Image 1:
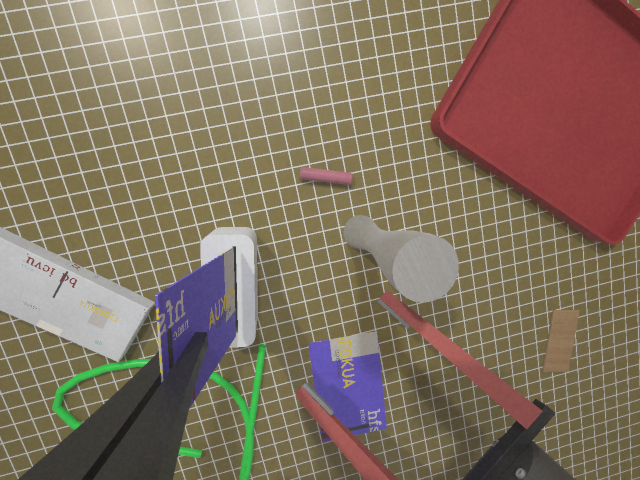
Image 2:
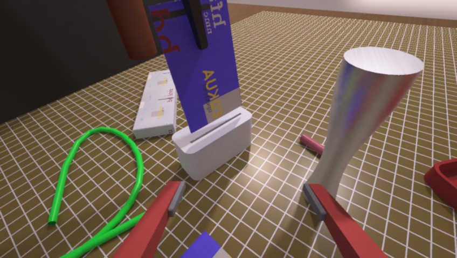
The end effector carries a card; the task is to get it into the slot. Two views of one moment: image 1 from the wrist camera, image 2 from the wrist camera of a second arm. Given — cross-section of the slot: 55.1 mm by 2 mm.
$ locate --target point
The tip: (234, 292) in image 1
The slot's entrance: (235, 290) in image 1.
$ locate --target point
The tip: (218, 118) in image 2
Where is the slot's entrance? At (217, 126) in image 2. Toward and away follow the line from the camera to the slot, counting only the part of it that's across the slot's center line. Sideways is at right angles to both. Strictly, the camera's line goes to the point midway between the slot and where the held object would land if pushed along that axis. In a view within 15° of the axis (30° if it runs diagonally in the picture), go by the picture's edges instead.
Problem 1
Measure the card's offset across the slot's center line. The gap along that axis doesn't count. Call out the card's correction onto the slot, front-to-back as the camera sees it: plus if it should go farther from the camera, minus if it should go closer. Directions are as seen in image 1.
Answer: +1.6 mm
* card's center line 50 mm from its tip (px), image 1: (201, 328)
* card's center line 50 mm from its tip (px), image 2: (204, 58)
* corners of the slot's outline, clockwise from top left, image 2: (190, 141), (239, 112), (241, 113), (191, 142)
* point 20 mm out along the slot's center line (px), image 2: (215, 108)
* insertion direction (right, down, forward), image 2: [0.06, 0.74, 0.67]
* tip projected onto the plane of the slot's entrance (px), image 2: (219, 126)
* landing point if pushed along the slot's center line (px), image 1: (235, 288)
